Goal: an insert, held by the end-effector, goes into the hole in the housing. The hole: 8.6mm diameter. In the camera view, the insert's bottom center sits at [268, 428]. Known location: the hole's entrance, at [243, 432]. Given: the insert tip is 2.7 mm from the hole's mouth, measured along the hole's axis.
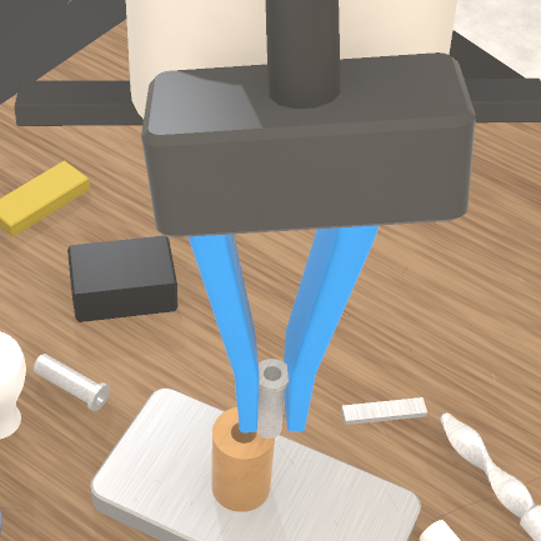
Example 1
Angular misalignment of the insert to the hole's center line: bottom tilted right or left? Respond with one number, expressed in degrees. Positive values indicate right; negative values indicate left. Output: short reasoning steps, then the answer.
Bottom at [268, 428]
20 mm back along its center line: [271, 392]
If it were straight, that would be at [271, 391]
The difference has a component of 0.5 px left
At about 3.21 px/mm, that's 0.5 / 3.21 = 0.2 mm
Its tail end leans asin(0.2 / 20) = 1° that way, so its bottom points right
=> 1

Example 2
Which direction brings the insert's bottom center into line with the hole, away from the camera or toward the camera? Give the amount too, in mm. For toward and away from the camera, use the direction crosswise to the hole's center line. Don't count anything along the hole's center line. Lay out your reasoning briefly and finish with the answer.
Bottom at [268, 428], hole at [243, 432]
Gap along the axis ≈ 2.7 mm
Pushed straight in, it lands at [268, 432]
Its miss has a component of 1.3 px away from the camera
Scale that way ≈ 2.53 px/mm
Offset = 1.3 / 2.53 = 0.5 mm
=> 0.5 mm toward

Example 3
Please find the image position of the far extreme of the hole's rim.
[244, 421]

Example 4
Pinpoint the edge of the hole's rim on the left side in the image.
[230, 431]

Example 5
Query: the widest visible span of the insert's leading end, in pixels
26

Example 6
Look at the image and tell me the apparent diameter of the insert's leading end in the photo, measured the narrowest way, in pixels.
21

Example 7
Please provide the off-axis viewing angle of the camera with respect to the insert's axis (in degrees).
34

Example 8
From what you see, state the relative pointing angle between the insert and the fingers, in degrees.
11
